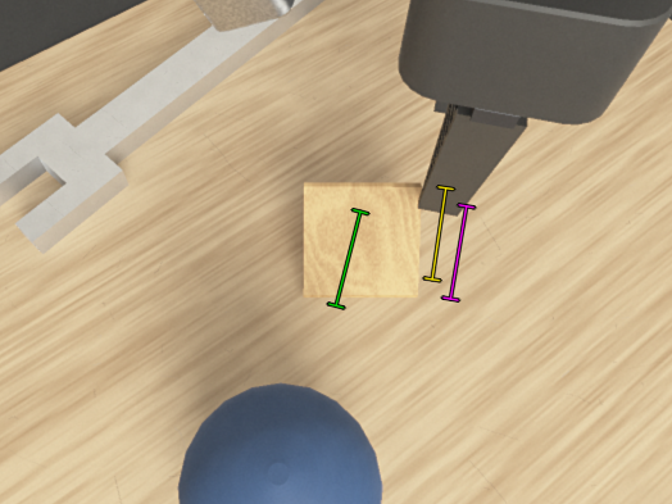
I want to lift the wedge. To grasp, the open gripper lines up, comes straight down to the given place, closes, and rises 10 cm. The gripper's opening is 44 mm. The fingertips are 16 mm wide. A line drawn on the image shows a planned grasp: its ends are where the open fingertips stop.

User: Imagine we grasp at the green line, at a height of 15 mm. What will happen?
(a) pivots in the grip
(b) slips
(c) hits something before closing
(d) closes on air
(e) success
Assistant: c
